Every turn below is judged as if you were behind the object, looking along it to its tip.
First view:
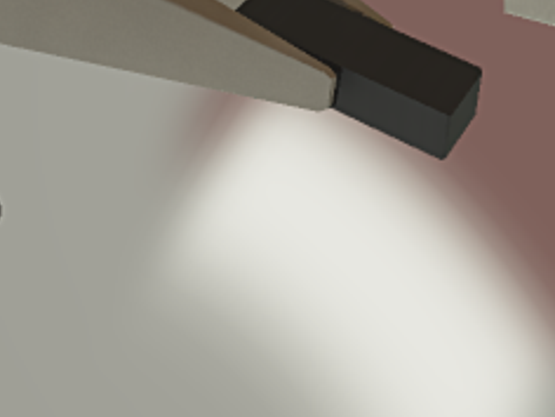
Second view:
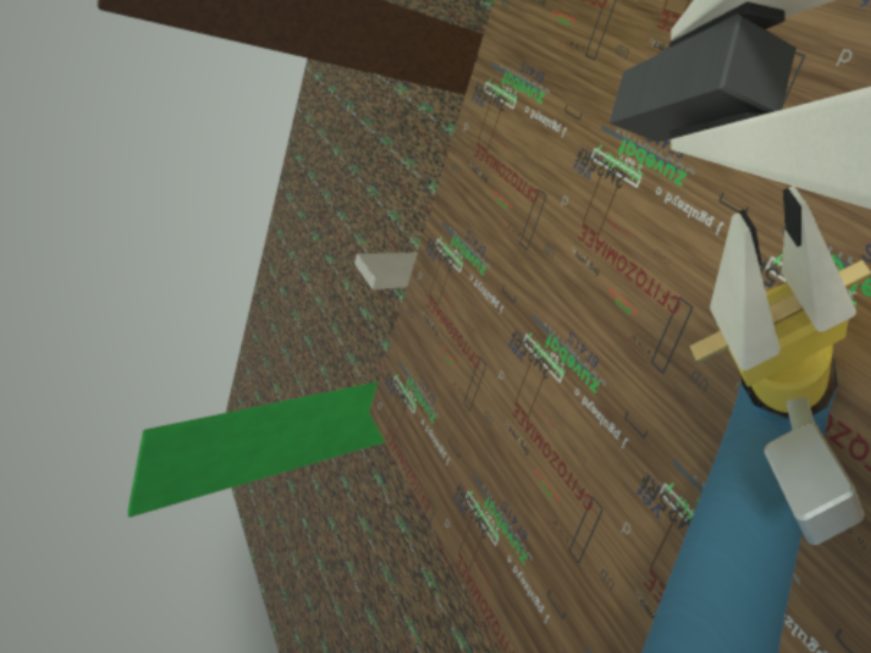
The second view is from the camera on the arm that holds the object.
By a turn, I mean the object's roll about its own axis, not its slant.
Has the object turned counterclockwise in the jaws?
no
